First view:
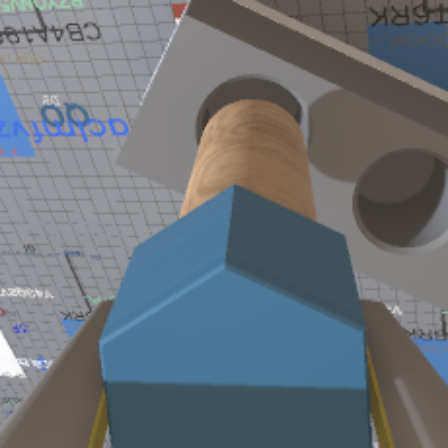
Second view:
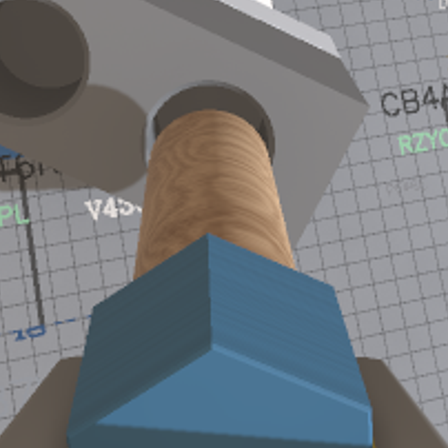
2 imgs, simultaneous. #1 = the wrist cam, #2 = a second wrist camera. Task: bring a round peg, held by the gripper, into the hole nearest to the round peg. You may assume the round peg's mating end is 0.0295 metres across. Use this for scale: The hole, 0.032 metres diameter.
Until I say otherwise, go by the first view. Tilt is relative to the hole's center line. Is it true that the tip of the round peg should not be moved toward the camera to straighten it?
No

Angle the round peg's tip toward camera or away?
toward

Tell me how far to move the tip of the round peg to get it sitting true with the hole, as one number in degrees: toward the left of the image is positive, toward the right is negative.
2°

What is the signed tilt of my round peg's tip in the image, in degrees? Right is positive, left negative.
2°

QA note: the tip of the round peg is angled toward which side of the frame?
Right
